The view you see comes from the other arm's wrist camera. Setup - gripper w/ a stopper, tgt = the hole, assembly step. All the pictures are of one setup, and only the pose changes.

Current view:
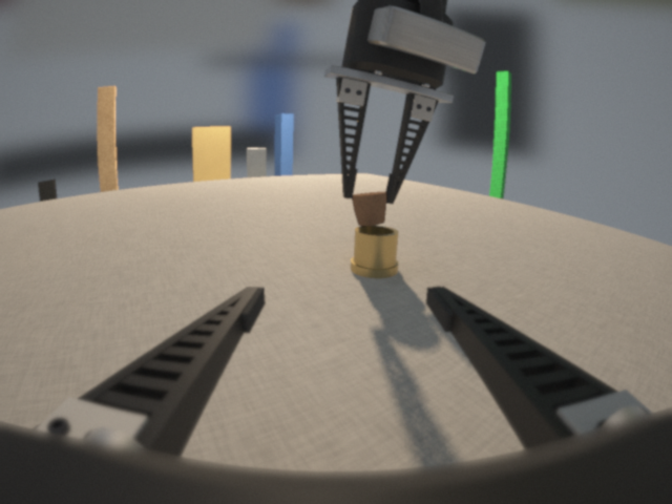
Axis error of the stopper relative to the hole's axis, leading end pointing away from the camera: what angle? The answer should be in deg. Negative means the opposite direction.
-3.4
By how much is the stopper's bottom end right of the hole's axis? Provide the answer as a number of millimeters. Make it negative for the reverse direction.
-4.2
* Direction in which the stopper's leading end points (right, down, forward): [0.11, 0.97, 0.23]

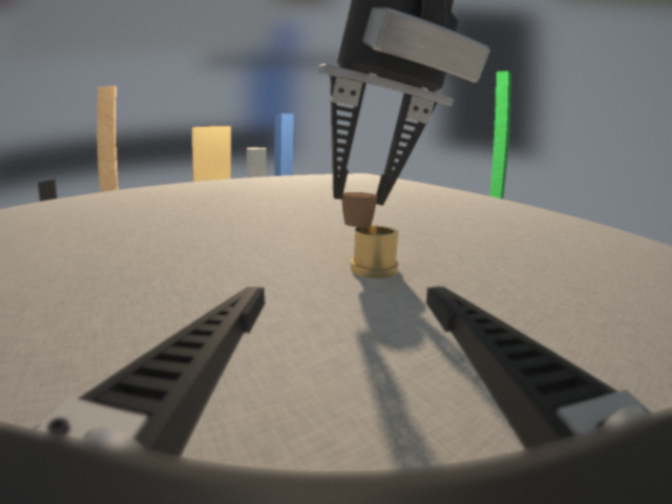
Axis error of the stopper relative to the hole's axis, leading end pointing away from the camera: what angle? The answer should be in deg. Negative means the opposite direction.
0.0
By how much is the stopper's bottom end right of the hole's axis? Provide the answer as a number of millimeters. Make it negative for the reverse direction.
-13.9
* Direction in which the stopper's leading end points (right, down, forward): [-0.03, 0.95, 0.31]
